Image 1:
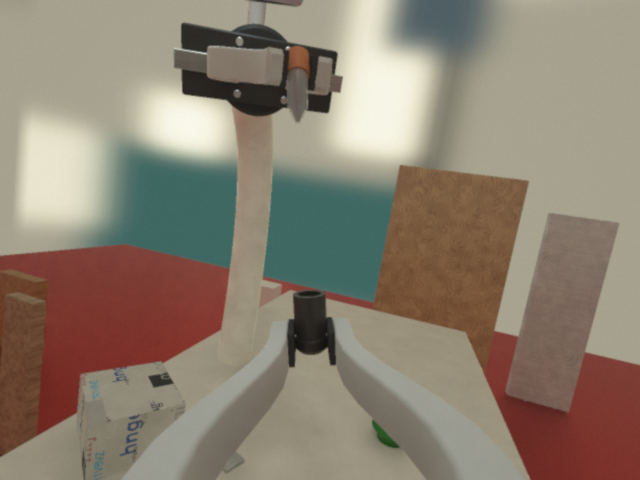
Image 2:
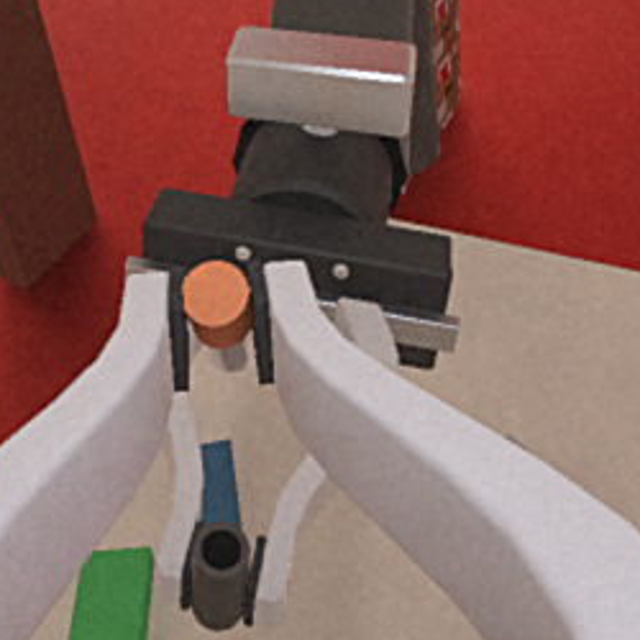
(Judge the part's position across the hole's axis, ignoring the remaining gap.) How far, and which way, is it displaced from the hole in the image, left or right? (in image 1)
1.6 mm left

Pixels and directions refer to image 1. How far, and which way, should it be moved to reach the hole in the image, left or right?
1.6 mm right

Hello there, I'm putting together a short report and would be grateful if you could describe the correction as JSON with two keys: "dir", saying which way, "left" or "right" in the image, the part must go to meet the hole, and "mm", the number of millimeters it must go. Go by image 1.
{"dir": "right", "mm": 1.6}

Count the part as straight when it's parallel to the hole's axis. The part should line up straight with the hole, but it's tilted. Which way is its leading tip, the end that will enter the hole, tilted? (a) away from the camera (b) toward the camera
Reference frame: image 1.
b

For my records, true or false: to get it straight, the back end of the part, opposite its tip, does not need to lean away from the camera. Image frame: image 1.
True

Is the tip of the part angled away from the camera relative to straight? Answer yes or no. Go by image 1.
no

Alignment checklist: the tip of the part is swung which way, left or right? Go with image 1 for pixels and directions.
left

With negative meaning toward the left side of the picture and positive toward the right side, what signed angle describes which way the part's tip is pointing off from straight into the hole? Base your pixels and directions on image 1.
-2°

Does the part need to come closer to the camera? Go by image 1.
Yes.

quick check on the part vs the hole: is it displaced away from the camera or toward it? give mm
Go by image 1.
away from the camera, 5.3 mm

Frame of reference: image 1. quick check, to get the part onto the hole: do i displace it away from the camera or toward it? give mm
toward the camera, 5.3 mm
